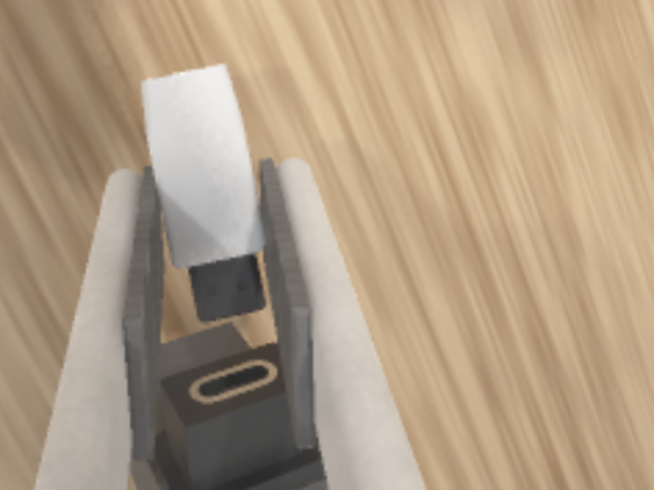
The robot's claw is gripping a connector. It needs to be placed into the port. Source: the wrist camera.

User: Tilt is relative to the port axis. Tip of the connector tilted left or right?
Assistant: Right
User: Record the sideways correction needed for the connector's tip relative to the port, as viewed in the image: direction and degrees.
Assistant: Left, 6°
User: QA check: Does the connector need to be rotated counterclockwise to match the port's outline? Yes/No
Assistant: Yes
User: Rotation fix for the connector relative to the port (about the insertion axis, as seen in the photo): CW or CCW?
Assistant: CCW
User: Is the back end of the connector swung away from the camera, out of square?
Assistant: Yes
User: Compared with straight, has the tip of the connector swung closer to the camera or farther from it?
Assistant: closer
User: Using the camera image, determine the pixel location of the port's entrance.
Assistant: [234, 381]
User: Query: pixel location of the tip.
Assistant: [232, 313]
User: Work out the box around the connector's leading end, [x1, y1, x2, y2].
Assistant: [198, 304, 266, 323]
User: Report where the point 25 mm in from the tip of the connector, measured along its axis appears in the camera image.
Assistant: [190, 104]
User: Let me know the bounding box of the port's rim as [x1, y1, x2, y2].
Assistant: [198, 365, 269, 397]
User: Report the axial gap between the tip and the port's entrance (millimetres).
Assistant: 8.2 mm
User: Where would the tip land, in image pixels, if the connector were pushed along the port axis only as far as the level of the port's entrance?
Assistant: [239, 378]
